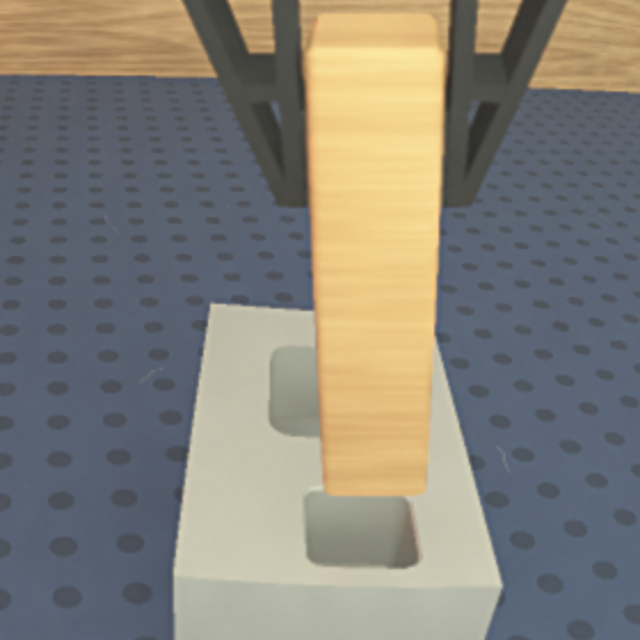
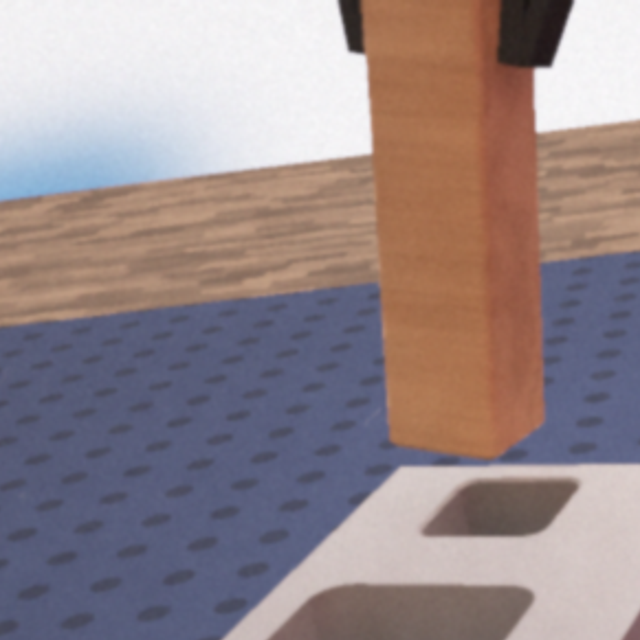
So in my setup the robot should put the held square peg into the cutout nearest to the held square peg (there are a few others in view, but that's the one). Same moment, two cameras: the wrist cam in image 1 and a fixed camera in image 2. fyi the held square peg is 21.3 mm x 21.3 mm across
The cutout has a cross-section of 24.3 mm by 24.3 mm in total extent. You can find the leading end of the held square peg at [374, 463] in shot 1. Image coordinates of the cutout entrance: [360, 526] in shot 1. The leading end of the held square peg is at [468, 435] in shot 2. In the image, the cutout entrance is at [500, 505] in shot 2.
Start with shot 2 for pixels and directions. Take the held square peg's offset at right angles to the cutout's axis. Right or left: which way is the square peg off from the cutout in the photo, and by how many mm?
Left, 3.1 mm
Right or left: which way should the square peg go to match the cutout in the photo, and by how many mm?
Right, 3.1 mm
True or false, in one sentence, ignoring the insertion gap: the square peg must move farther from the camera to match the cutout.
True, it must move farther from the camera.
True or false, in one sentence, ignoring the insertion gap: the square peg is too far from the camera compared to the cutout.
False, it is not too far from the camera.
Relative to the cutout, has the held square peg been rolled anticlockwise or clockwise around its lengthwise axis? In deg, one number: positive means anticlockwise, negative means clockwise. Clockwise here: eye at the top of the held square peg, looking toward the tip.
-5
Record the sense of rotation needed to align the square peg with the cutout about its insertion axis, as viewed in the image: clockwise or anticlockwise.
anticlockwise
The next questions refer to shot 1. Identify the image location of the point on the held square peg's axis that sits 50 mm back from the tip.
[374, 267]
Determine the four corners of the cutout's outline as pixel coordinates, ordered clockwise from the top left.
[304, 487], [408, 491], [421, 566], [306, 563]
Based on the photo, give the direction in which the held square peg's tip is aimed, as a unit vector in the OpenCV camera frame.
[0.00, 0.91, 0.42]
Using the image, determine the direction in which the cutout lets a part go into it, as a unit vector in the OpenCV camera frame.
[-0.13, 0.93, 0.35]
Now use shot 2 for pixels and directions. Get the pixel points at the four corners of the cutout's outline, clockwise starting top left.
[465, 479], [584, 477], [538, 535], [413, 535]
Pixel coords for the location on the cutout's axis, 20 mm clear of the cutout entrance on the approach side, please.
[480, 404]
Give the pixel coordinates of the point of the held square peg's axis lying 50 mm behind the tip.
[455, 153]
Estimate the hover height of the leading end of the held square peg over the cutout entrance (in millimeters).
15.6 mm
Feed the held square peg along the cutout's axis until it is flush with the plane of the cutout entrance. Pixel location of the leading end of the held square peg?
[484, 514]
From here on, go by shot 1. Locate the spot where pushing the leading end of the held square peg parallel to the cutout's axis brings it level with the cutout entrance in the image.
[366, 514]
